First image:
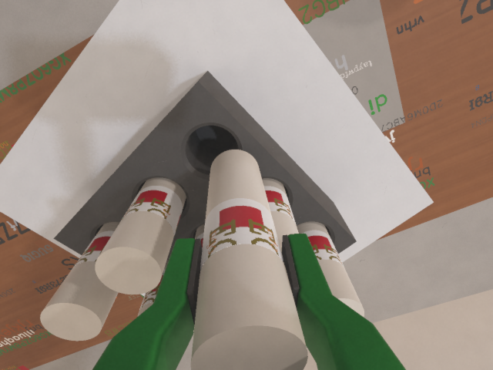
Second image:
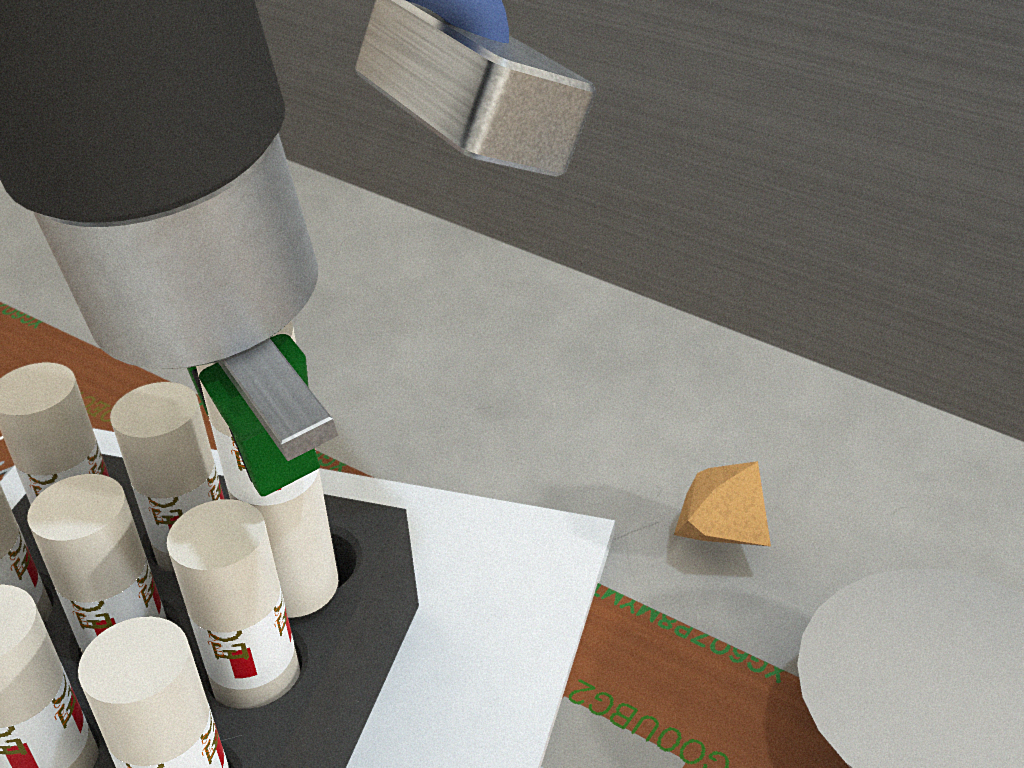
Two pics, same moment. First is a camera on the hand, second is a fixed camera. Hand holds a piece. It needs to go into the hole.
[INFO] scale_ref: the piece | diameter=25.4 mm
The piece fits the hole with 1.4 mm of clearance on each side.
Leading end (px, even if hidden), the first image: (234, 171)
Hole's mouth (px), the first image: (211, 152)
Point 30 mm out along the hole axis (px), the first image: (206, 178)
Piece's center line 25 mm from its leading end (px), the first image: (236, 195)
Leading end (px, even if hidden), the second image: (296, 586)
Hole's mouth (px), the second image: (311, 559)
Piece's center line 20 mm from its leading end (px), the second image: (287, 541)
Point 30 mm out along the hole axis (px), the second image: (296, 490)
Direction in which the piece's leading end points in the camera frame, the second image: [0.02, 0.76, 0.65]
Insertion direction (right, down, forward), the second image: [0.04, 0.78, 0.63]
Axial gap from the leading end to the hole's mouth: 4.2 mm
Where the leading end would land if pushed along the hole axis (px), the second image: (298, 595)
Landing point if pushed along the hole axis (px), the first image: (234, 168)

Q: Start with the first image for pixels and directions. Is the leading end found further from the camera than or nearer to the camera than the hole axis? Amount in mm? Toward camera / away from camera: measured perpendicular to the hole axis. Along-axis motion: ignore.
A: 7.3 mm further

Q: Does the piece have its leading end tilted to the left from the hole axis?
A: Yes

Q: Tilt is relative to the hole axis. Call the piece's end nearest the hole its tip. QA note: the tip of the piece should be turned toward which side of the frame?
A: Right

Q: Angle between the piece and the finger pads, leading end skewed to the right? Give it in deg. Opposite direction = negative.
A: -2

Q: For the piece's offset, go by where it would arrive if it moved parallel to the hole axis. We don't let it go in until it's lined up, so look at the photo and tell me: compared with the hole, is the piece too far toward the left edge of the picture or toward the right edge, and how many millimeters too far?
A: Toward the right edge, 12.9 mm

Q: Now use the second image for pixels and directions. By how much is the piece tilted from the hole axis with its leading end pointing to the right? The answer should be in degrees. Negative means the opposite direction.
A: 0
